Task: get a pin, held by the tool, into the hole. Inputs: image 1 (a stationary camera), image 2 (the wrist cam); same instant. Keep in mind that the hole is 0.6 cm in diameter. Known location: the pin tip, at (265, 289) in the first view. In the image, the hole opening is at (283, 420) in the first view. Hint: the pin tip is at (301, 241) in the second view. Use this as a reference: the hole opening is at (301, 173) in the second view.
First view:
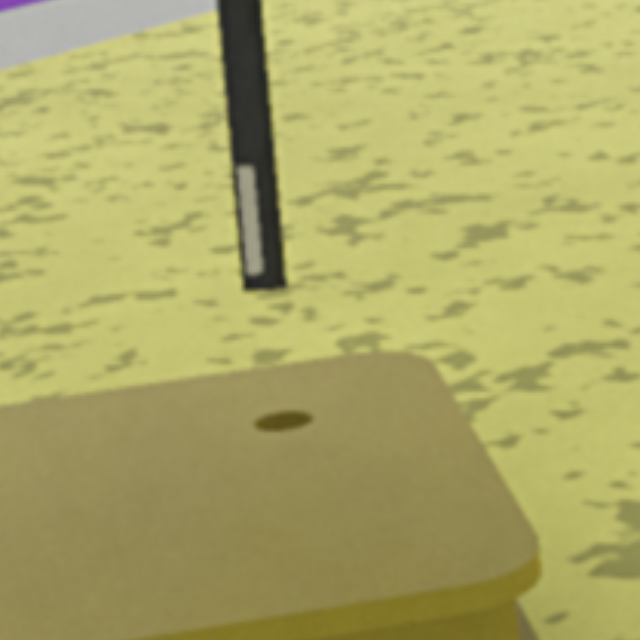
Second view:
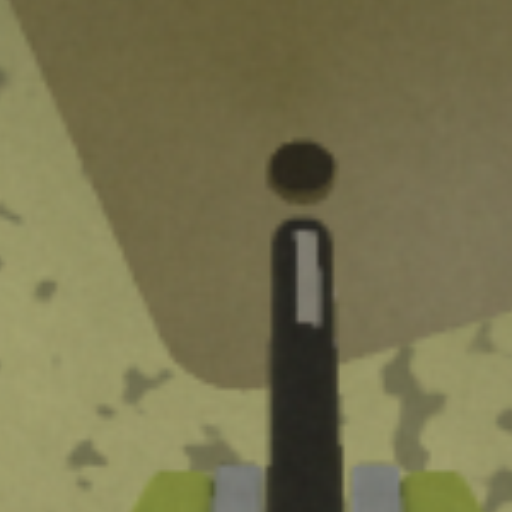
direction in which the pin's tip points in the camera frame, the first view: [0.07, 0.98, 0.17]
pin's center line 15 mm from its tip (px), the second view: (303, 375)
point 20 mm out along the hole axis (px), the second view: (301, 279)
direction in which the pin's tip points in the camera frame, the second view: [-0.01, -0.50, 0.87]
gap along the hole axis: 14 mm
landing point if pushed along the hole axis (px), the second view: (302, 171)
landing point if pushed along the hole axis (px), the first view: (282, 421)
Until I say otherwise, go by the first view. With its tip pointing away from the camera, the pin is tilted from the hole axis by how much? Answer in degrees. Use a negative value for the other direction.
-10
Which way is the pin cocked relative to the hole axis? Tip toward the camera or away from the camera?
toward
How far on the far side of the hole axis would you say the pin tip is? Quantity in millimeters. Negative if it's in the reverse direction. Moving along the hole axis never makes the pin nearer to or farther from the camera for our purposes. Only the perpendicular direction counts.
0
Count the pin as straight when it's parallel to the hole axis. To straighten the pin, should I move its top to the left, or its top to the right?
Top to the left
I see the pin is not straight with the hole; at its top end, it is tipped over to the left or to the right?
It is tipped to the right.
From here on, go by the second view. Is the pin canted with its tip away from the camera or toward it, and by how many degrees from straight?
Tip toward the camera, 11°
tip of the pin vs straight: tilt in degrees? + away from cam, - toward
-11°
